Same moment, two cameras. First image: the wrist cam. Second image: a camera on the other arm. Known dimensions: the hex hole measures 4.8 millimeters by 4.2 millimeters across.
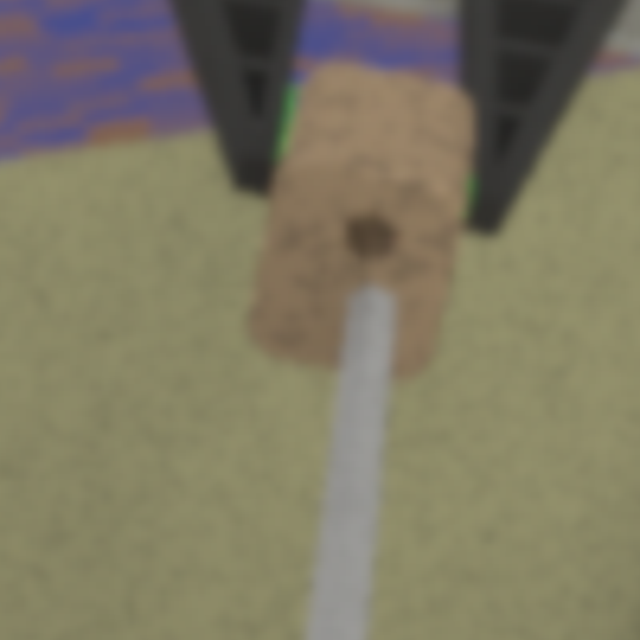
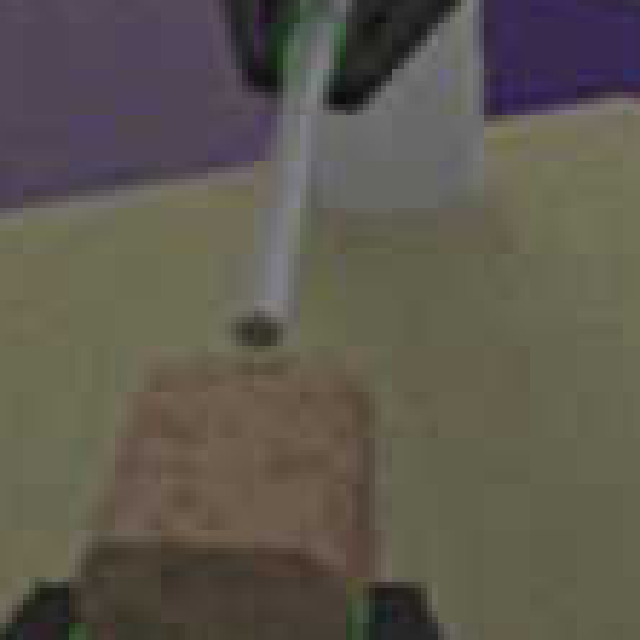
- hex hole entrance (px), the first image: (368, 241)
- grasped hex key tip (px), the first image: (373, 305)
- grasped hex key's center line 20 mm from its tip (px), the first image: (355, 465)
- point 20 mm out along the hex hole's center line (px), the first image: (342, 380)
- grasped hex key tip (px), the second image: (256, 332)
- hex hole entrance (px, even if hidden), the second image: (251, 432)
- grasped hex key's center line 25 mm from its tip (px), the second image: (288, 174)
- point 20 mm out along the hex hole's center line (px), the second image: (289, 280)
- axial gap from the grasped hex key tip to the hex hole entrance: 10.9 mm
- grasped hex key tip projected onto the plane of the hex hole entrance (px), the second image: (233, 420)
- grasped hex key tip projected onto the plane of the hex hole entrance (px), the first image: (385, 234)
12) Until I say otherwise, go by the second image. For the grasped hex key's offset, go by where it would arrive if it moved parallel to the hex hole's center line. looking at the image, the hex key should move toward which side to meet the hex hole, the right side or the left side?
the right side
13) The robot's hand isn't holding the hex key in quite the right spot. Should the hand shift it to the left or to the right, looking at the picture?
It should shift it to the right.
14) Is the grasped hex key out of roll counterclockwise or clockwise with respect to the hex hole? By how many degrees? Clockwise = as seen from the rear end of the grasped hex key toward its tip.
Can't tell exactly from this view: somewhere between 15 degrees clockwise and 14 degrees counterclockwise. I'd look again from closer, or from another side.
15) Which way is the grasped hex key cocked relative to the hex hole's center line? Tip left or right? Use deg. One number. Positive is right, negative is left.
2
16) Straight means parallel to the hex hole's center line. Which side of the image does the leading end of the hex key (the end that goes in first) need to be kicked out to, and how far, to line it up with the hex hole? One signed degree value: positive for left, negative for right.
2°
